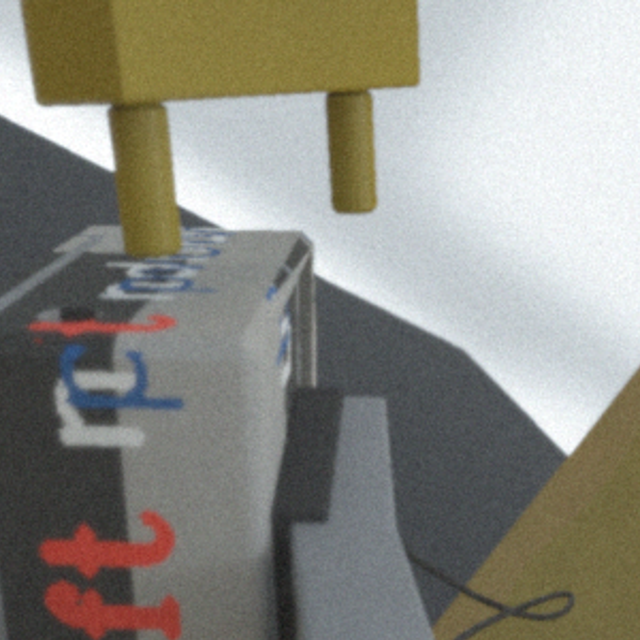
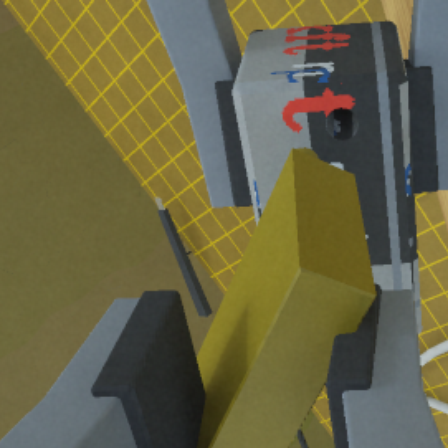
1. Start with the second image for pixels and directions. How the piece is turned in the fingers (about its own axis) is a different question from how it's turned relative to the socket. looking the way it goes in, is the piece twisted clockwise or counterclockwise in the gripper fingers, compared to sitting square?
clockwise
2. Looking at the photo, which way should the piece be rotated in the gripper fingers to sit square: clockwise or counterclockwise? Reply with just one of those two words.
counterclockwise
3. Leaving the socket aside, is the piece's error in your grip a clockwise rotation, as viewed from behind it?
Yes
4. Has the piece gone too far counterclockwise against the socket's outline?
No
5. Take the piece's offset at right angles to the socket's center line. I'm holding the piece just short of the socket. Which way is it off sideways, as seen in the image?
Left.
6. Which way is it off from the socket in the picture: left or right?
Left
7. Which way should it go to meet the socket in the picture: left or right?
Right
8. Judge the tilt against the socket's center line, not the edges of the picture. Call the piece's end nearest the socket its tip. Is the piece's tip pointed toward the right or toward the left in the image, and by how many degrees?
Toward the left, 4°
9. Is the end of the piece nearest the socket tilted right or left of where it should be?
left
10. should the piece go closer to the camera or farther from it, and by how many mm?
closer to the camera, 5.0 mm
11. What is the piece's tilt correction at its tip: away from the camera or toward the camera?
The tip needs 2° away from the camera.
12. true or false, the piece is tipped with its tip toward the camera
true
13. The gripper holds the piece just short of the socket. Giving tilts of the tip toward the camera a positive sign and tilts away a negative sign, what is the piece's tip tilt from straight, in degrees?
+2°
